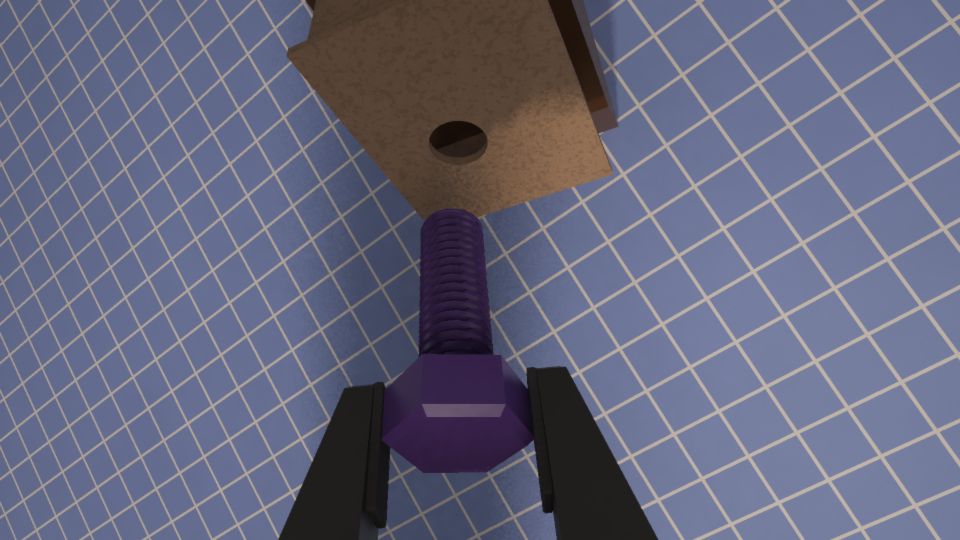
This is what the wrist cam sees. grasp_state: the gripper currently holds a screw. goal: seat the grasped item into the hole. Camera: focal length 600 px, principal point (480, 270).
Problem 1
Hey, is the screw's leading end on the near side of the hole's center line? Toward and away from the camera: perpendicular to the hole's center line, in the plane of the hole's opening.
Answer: Yes

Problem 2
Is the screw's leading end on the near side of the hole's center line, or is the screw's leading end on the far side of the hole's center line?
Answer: Near side

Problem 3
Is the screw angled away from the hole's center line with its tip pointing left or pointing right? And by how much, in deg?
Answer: 1 degree left

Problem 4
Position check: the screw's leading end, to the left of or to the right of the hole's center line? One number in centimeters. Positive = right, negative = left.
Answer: -0.2

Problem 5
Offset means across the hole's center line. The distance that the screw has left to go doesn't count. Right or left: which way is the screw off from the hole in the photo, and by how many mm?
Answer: Left, 2 mm

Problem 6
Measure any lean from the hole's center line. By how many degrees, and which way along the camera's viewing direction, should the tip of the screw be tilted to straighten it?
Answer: 8° toward the camera

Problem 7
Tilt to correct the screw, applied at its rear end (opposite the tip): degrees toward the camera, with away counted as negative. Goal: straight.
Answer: -8°

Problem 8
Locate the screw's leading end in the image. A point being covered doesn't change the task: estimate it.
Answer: (451, 230)

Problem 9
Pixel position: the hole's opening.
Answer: (458, 143)

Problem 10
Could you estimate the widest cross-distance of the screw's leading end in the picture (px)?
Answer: 58

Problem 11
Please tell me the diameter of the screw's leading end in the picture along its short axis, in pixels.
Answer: 42

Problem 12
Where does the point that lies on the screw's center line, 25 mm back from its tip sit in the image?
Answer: (454, 307)

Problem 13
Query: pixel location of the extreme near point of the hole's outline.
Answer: (458, 120)

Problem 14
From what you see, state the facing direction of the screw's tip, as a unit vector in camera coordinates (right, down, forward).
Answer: [-0.06, -0.73, 0.68]

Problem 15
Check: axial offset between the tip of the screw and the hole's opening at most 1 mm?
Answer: No

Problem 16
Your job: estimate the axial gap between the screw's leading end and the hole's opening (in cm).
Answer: 3.2

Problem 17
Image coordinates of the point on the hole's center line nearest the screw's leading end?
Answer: (459, 232)

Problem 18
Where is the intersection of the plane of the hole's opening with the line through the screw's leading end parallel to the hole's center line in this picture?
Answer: (451, 141)

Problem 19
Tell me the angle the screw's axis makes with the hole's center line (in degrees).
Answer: 8
